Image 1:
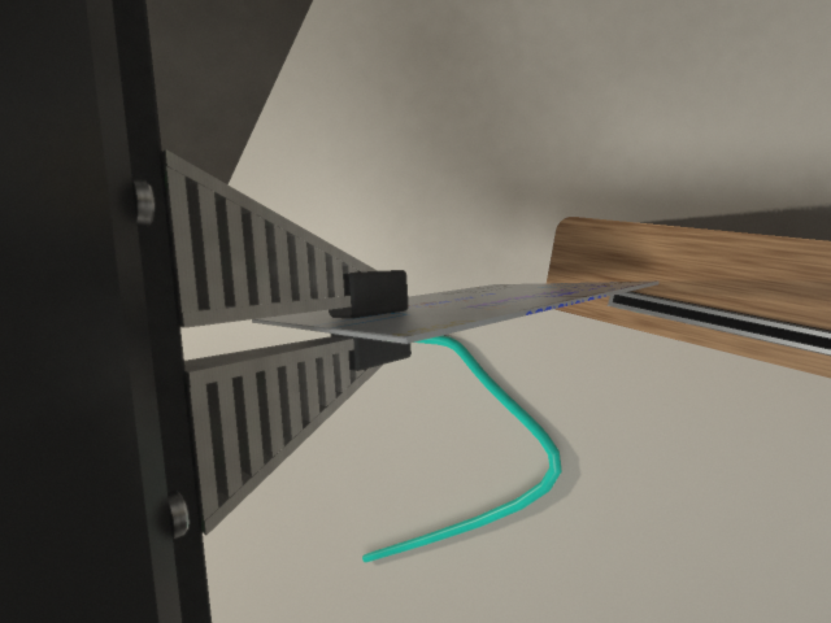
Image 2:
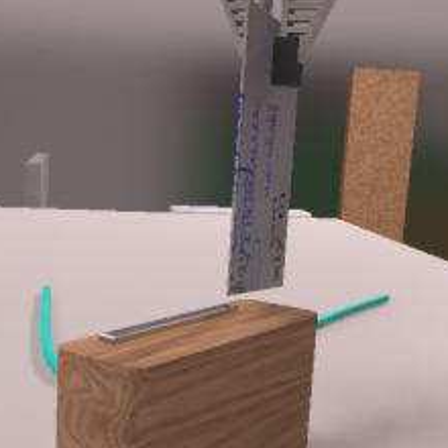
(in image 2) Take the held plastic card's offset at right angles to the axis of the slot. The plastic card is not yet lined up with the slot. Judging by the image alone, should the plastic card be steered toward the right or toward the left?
Toward the left
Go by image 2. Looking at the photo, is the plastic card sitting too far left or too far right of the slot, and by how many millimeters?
Too far right, 24.6 mm
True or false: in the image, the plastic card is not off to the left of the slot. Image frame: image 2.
True
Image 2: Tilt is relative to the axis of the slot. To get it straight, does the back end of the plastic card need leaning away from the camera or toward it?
Toward the camera
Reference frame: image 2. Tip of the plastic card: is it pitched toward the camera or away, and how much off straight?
Toward, 6°
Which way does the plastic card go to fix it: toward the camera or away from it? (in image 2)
Toward the camera, 34.1 mm.
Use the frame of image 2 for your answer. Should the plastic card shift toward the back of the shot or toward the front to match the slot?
Toward the front
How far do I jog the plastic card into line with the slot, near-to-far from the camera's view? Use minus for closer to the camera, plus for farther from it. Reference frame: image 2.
-34.1 mm
